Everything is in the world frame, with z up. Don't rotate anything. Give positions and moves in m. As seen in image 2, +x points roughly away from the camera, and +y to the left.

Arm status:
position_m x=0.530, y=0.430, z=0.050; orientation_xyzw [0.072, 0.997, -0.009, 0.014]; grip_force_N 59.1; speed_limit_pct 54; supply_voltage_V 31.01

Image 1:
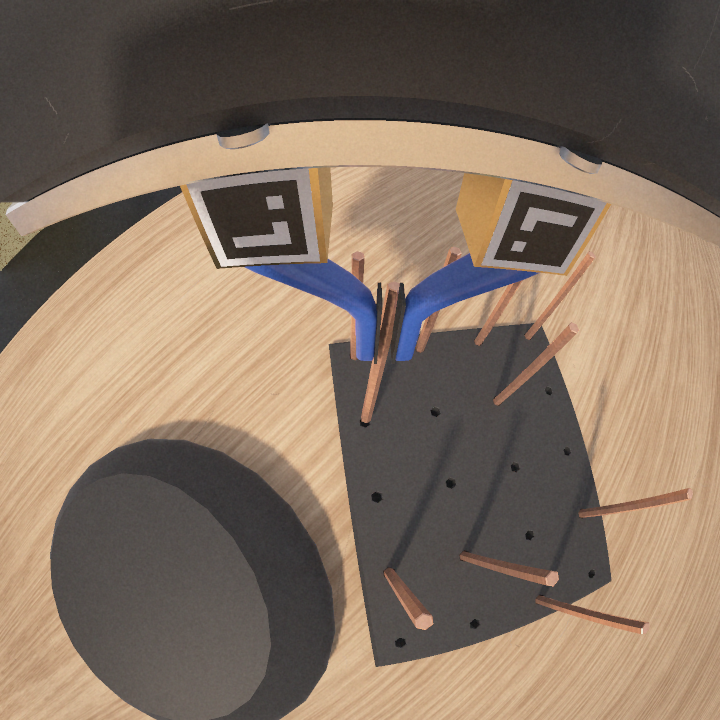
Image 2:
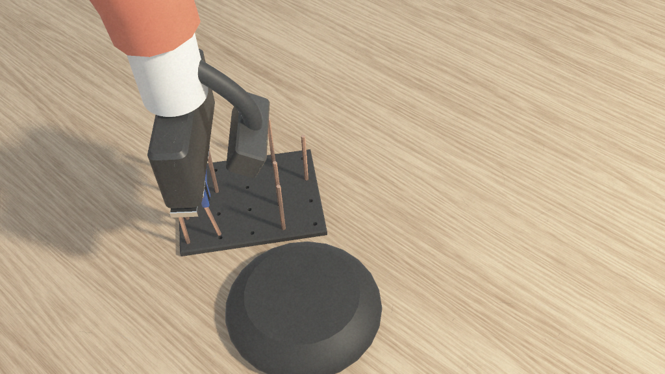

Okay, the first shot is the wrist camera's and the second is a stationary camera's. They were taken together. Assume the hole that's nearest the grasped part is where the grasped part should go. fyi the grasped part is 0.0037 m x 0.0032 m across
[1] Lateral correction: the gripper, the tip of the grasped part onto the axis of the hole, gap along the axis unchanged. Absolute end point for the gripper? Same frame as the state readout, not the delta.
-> x=0.530, y=0.430, z=0.050
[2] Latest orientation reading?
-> [0.072, 0.997, -0.009, 0.014]
